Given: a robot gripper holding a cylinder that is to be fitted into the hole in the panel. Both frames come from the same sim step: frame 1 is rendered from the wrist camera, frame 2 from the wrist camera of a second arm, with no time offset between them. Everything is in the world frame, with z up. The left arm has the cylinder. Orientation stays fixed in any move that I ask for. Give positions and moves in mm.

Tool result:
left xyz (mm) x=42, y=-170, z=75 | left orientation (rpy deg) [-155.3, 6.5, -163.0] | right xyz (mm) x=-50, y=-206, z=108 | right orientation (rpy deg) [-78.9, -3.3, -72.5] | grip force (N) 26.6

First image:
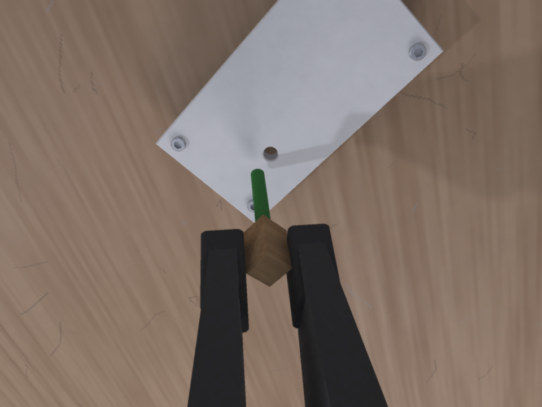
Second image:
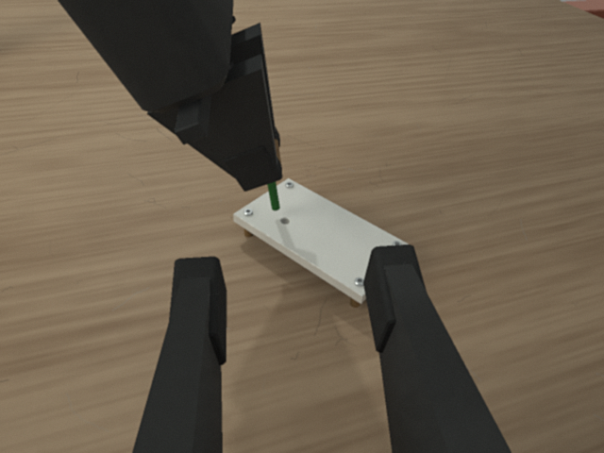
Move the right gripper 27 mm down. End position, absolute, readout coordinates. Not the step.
x=-50, y=-206, z=81
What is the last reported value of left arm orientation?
[-155.3, 6.5, -163.0]
